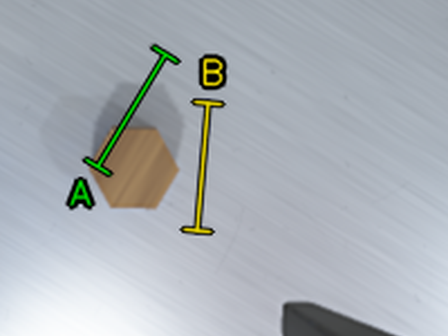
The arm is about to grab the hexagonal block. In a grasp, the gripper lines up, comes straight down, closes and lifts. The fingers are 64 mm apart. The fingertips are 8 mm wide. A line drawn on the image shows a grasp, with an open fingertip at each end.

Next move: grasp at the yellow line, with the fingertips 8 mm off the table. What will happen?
The fingers miss it, and close on air.
